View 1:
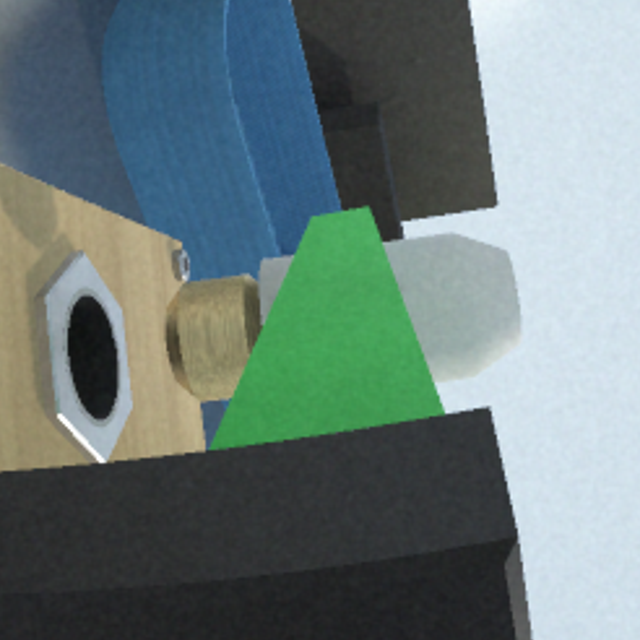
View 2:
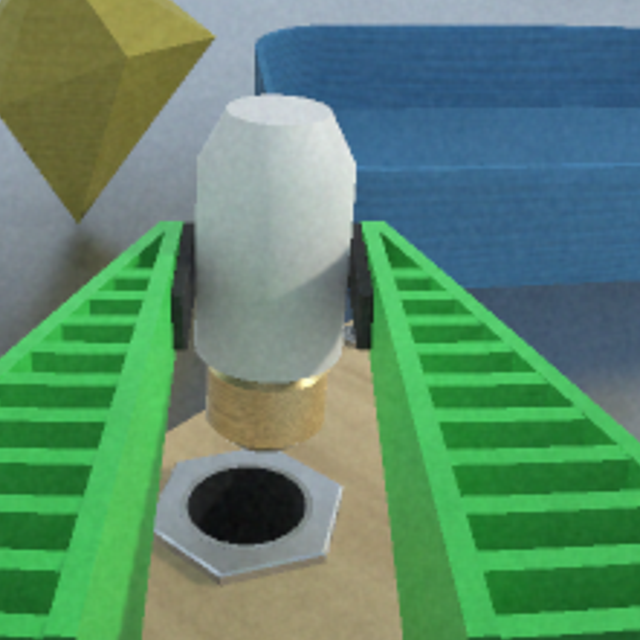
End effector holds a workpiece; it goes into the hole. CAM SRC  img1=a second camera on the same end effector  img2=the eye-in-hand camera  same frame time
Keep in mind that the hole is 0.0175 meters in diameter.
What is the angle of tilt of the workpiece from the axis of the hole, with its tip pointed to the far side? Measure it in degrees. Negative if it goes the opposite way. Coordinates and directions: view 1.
-4

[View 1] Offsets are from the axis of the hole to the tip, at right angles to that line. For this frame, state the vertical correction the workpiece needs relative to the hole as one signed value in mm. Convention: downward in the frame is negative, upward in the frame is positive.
-1 mm

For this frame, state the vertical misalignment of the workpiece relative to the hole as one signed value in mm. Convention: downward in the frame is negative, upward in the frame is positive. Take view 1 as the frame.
+1 mm

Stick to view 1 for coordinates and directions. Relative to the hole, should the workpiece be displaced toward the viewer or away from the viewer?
Toward the viewer

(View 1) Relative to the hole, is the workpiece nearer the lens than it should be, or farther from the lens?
Farther
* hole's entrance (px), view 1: (94, 357)
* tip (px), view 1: (176, 343)
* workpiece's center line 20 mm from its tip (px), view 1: (316, 326)
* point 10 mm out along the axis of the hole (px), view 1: (161, 350)
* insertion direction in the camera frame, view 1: [-0.99, 0.16, 0.04]
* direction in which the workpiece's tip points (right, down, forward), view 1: [-0.99, 0.15, -0.03]
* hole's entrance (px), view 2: (246, 504)
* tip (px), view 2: (264, 429)
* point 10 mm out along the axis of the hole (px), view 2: (245, 451)
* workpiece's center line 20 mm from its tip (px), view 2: (270, 305)
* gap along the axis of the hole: 11 mm
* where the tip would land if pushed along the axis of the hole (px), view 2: (264, 485)
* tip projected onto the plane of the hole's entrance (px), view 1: (106, 351)

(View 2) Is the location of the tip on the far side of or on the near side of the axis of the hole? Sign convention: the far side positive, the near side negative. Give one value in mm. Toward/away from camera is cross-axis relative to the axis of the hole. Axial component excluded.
4
